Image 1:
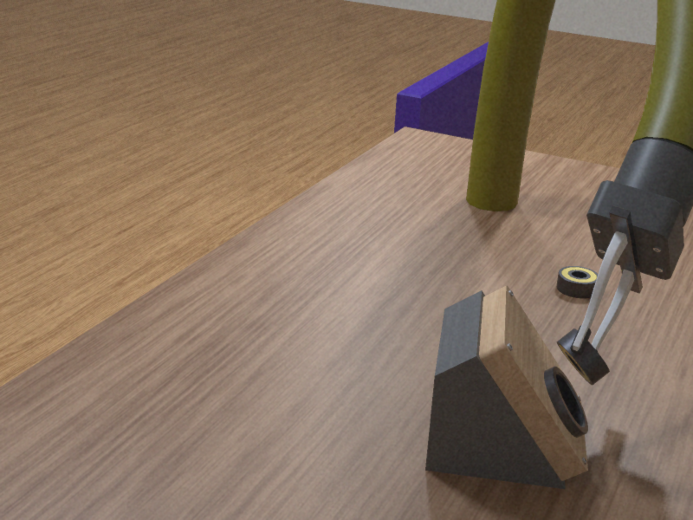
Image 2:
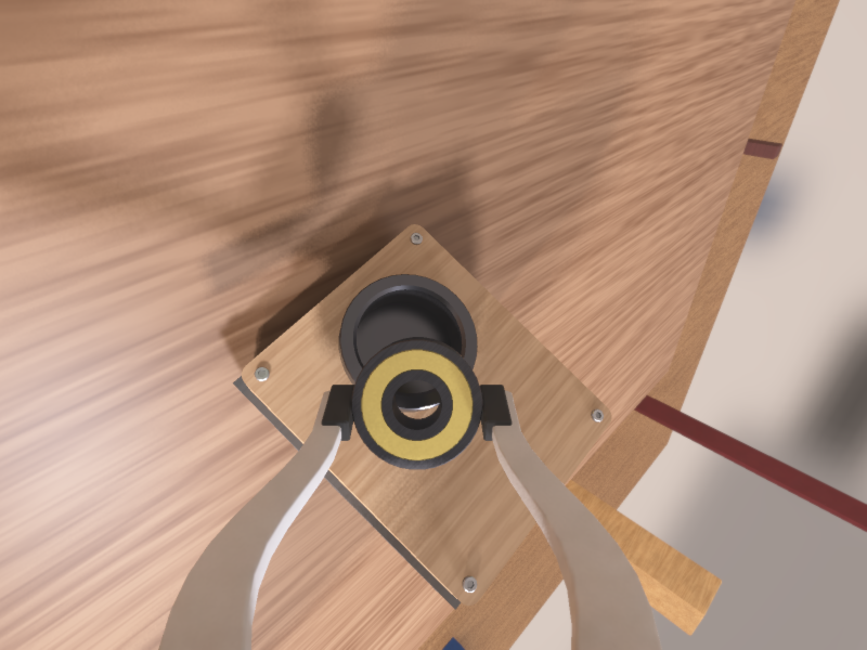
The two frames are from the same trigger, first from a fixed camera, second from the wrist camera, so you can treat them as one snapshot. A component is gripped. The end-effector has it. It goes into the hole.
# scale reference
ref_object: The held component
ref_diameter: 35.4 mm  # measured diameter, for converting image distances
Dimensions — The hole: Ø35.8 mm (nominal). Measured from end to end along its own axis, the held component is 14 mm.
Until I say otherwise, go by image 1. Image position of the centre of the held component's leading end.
[574, 363]
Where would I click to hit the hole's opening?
[570, 399]
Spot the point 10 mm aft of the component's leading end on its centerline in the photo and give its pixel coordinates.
[586, 353]
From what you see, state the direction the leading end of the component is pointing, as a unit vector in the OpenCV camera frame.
[-0.79, 0.62, 0.01]
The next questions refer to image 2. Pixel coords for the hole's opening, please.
[410, 339]
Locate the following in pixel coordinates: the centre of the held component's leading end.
[418, 396]
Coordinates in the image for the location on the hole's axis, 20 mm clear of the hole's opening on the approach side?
[423, 321]
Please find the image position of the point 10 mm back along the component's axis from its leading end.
[417, 402]
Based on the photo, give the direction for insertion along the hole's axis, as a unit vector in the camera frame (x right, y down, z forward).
[-0.22, 0.28, 0.94]
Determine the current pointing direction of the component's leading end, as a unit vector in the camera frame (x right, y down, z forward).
[0.00, -0.03, 1.00]
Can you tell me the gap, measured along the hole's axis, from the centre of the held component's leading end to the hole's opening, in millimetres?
11.0
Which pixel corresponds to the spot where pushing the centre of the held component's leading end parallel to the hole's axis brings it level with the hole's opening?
[411, 401]
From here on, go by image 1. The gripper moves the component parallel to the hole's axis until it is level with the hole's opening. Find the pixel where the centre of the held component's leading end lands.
[559, 370]
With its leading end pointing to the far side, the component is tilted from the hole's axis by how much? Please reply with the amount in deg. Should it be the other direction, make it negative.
-18
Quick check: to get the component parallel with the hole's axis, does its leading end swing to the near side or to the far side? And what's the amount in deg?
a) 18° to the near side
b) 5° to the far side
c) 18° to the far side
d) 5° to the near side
c
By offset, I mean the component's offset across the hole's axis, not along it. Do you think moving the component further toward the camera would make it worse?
No
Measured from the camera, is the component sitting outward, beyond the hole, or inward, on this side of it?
Outward
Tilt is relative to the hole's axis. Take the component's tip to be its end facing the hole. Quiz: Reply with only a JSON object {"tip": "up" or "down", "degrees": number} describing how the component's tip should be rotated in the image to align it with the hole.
{"tip": "up", "degrees": 13}
